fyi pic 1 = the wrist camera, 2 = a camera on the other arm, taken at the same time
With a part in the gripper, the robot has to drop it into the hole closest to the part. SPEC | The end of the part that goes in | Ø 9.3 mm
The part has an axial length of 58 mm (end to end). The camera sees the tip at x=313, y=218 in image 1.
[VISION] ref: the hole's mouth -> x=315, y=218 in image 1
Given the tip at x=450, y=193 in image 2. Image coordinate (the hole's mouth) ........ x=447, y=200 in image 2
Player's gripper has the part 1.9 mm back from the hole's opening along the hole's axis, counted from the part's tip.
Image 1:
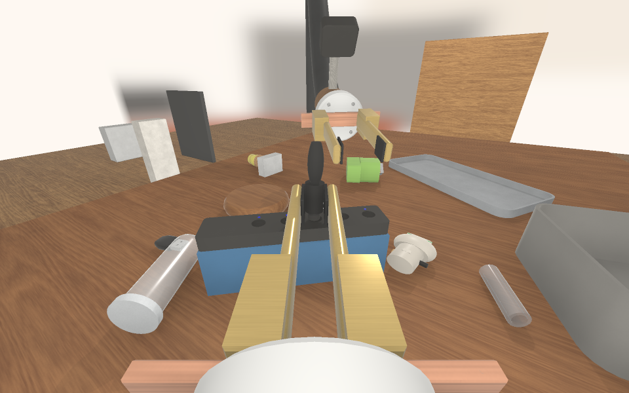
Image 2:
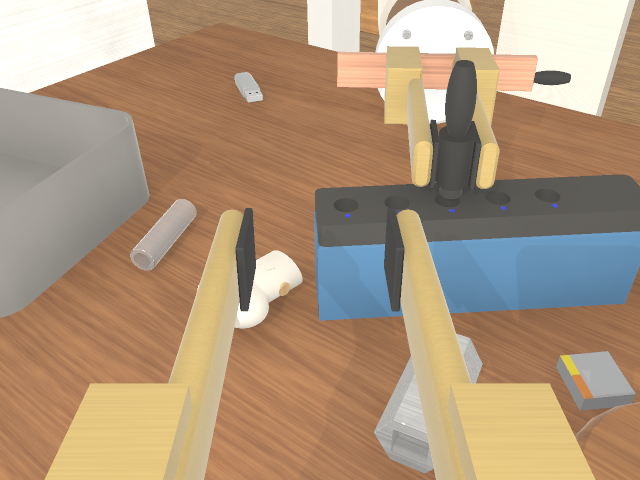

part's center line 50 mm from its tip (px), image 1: x=315, y=153
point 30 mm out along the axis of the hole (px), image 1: x=315, y=182
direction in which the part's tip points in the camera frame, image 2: [0.05, 0.77, 0.64]
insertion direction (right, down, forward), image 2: [0.01, 0.80, 0.61]
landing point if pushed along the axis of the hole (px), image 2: x=449, y=196
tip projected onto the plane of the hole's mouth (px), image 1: x=313, y=220
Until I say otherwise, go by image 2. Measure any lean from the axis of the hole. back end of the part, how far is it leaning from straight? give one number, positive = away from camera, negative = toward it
-3°
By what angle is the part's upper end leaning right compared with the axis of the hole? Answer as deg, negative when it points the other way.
-1
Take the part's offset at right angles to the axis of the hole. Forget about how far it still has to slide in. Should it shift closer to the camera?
Yes
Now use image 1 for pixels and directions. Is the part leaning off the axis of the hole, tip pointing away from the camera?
no
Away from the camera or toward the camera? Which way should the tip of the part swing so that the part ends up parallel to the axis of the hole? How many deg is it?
away, 3 degrees
